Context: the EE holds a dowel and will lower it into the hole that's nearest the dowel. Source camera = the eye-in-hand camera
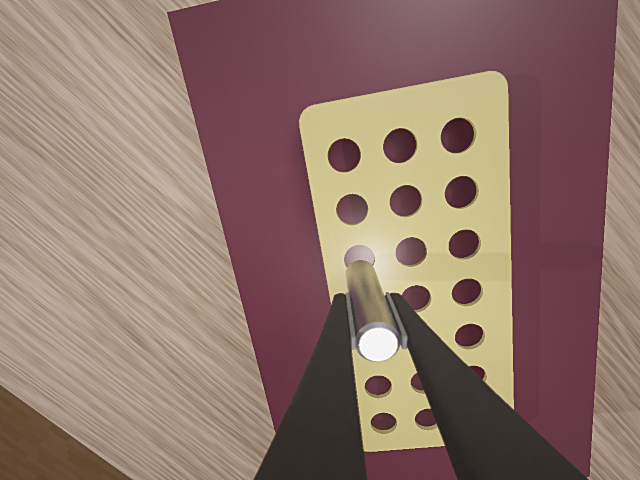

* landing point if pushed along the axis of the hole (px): (359, 266)
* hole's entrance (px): (359, 259)
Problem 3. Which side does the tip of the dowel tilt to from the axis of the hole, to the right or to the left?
left
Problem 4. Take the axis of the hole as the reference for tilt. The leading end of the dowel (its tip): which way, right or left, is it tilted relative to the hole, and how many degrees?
Left, 2°
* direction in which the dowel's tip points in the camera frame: [0.02, -0.28, 0.96]
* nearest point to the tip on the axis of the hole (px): (360, 265)
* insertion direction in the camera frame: [0.06, -0.28, 0.96]
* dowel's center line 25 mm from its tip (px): (367, 300)
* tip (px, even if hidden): (360, 273)
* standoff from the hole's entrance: 7 mm
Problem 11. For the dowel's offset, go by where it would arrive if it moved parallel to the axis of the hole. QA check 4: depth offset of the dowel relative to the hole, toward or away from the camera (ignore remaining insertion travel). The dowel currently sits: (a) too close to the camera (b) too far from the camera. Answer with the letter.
b
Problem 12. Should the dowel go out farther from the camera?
No
